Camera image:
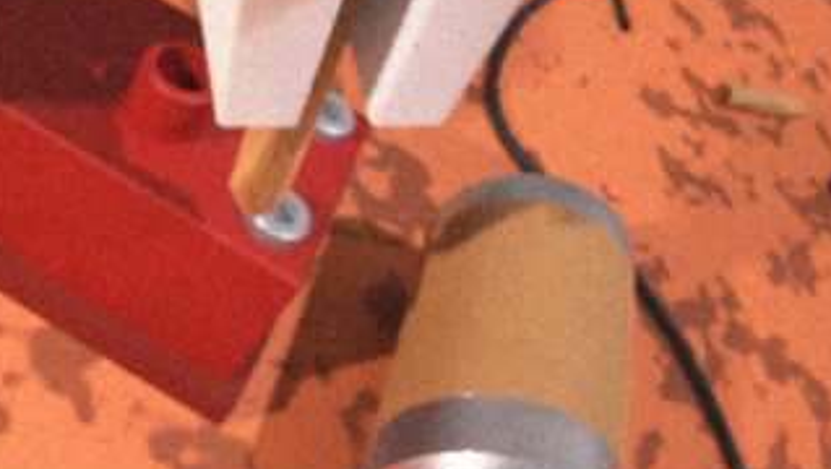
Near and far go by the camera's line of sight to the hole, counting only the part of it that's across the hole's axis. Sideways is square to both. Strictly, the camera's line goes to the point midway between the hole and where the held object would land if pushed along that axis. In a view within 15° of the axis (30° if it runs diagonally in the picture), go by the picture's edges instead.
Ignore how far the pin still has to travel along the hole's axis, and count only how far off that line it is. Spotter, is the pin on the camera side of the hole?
Yes
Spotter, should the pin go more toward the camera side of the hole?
No
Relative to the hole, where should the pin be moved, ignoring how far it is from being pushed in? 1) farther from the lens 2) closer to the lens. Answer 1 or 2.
1
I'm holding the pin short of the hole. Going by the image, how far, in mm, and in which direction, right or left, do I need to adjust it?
12.0 mm, left
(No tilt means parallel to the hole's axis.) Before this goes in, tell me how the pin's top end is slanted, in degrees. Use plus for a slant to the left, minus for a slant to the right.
+8°
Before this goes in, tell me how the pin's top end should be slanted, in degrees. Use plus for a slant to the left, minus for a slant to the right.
-8°
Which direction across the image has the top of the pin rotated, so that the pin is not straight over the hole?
Left
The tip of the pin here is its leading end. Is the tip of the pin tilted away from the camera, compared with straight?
Yes
